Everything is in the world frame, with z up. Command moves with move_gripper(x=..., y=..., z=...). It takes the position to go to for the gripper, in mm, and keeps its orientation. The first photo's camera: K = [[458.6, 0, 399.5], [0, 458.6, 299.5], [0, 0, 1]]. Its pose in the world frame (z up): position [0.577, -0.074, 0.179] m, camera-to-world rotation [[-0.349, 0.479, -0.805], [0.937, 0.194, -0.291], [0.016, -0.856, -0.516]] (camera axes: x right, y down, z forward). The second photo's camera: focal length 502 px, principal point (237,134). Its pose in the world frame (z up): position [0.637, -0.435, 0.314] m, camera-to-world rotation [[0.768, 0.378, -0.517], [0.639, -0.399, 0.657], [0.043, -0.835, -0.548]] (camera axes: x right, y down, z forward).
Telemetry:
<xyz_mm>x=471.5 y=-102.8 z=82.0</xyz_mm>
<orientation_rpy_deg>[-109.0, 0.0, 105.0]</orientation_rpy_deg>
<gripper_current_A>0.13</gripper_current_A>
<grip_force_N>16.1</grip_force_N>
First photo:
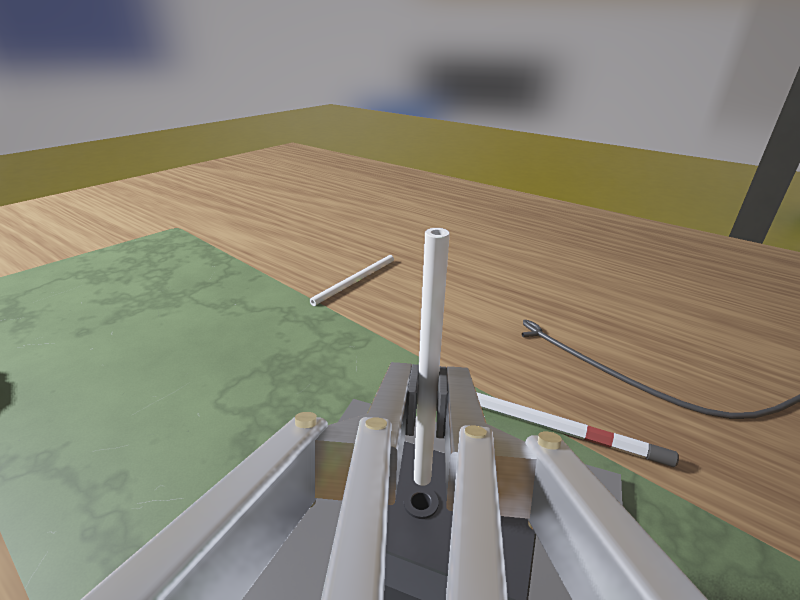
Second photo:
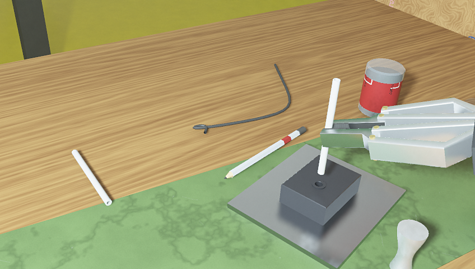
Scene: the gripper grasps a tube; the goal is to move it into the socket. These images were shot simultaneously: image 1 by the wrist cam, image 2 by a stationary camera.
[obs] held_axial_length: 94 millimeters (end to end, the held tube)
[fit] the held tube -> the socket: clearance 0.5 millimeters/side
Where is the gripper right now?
x=471.5 y=-102.8 z=82.0

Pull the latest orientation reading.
[-109.0, 0.0, 105.0]

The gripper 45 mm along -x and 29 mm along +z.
move_gripper(x=426.5, y=-102.8, z=111.0)
